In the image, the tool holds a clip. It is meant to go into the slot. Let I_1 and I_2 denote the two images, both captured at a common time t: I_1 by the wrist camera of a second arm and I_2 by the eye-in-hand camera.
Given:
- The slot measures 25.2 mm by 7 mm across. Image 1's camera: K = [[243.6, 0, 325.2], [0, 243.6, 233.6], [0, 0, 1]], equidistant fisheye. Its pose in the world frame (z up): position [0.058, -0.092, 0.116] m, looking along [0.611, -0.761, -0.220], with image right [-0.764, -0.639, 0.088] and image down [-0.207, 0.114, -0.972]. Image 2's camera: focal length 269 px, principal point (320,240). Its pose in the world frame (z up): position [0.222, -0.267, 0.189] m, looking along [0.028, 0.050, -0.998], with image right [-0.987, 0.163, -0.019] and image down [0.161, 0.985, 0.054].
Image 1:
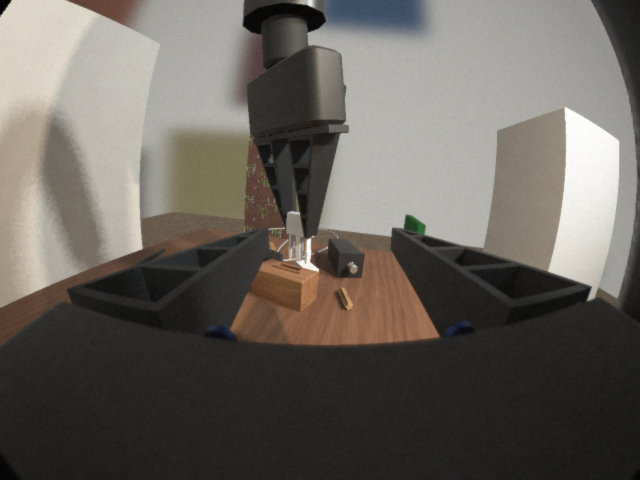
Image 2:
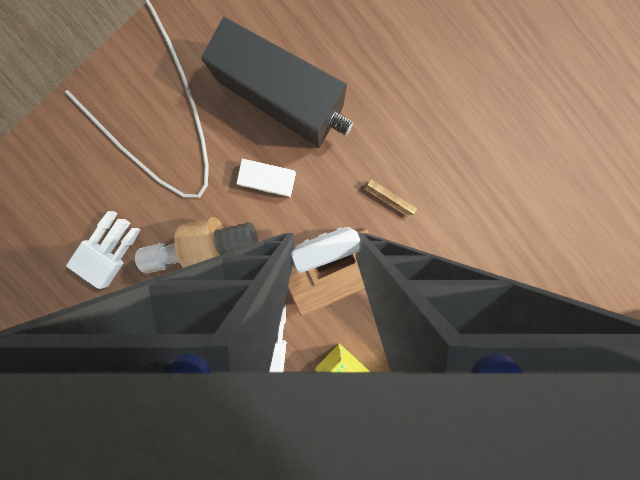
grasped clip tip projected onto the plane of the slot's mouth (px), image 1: (299,262)
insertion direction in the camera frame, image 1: [-0.09, 0.97, 0.22]
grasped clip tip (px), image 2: (324,239)
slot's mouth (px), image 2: (334,265)
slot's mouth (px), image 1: (289,266)
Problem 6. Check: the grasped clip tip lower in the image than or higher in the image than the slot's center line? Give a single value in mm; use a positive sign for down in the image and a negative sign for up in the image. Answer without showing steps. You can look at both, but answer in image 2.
-16
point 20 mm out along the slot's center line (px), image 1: (290,247)
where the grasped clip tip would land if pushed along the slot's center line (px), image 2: (324,238)
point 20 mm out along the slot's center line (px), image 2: (335,271)
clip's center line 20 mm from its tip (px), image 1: (299,241)
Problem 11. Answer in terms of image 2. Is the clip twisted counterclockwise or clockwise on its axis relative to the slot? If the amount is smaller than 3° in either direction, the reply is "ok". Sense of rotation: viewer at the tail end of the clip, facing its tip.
clockwise
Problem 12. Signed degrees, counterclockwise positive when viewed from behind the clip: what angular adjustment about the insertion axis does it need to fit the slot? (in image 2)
+4
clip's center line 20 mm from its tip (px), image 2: (324,243)
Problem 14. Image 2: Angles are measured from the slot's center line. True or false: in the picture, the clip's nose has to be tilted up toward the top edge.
False
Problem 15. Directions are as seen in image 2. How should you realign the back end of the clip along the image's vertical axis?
Tilt it up
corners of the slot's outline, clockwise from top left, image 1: (276,264), (280,262), (302,268), (298,270)
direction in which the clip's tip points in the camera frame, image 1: [-0.06, 0.96, 0.27]
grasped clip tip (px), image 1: (299,260)
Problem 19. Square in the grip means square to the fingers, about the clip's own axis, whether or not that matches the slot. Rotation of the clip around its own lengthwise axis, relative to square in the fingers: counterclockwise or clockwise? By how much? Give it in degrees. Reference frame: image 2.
counterclockwise, 20°
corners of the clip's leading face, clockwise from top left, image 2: (304,240), (340,227), (344,237), (308,250)
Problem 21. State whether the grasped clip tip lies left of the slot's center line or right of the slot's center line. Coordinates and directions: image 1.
right
